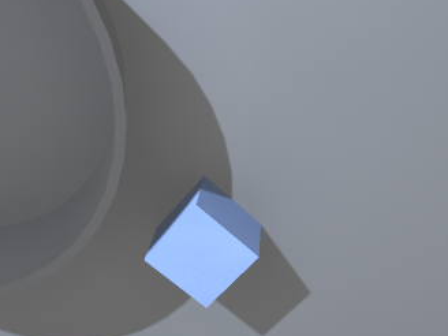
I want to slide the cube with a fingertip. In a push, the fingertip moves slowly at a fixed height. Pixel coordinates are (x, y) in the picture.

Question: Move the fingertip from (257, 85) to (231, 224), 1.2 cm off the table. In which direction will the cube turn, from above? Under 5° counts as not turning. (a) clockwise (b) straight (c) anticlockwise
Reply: a
